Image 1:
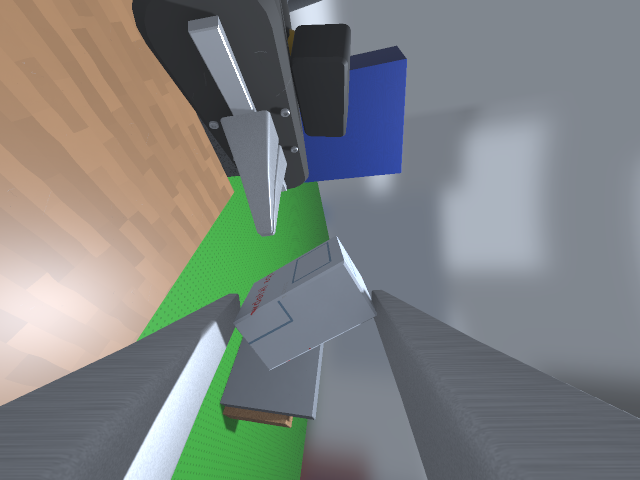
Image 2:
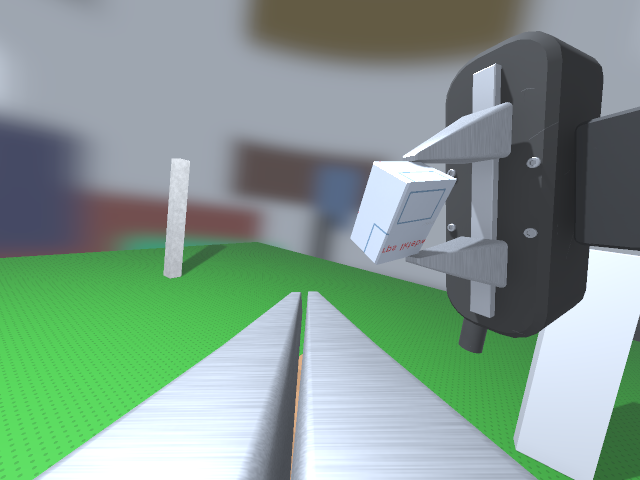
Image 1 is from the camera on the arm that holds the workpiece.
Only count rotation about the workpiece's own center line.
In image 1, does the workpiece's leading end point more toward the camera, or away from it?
away
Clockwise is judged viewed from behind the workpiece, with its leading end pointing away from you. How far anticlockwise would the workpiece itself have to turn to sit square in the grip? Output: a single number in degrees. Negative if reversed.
-29.4
